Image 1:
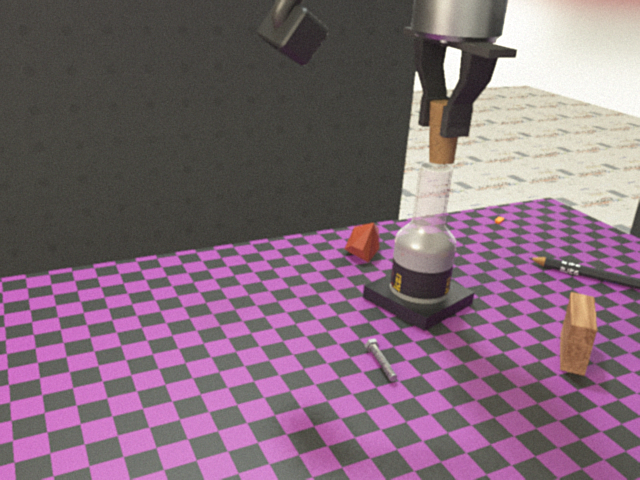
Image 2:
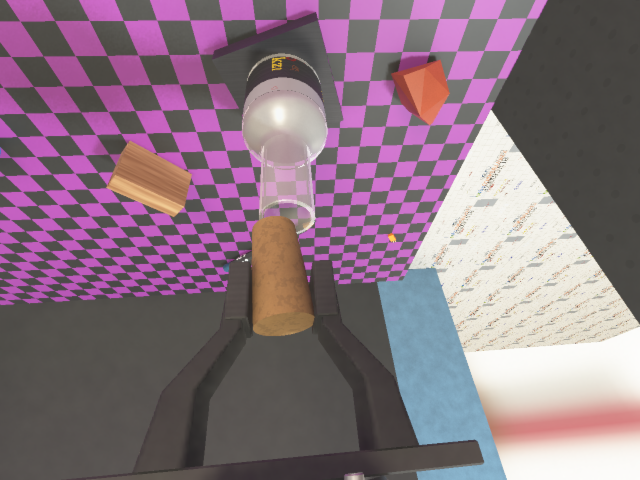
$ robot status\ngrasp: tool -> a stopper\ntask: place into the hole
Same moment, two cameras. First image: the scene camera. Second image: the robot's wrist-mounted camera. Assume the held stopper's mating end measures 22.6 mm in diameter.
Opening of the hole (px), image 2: (287, 219)
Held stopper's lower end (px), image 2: (273, 229)

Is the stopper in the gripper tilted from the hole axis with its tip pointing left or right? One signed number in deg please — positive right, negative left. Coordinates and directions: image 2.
-5.6
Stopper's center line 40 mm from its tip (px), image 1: (446, 109)
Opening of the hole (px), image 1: (436, 166)

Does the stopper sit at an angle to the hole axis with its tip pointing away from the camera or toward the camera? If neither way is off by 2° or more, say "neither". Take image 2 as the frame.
neither

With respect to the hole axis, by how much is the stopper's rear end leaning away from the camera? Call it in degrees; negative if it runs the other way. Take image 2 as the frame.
0.0
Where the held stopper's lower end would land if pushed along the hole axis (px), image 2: (273, 219)
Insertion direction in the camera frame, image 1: [-0.05, 0.91, 0.42]
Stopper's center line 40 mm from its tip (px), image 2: (283, 310)
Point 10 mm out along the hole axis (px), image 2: (287, 236)
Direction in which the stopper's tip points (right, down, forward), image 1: [-0.02, 0.94, 0.33]
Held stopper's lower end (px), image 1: (441, 161)
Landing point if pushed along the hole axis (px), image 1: (440, 169)
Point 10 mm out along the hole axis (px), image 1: (437, 154)
